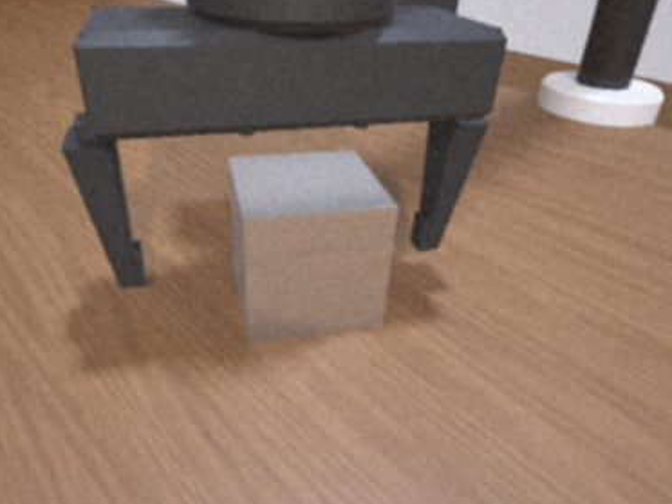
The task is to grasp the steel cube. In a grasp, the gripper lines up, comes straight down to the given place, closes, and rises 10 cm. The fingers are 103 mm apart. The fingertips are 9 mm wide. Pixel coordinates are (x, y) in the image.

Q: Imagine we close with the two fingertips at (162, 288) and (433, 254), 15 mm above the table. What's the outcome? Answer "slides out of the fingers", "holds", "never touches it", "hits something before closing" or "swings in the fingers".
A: holds
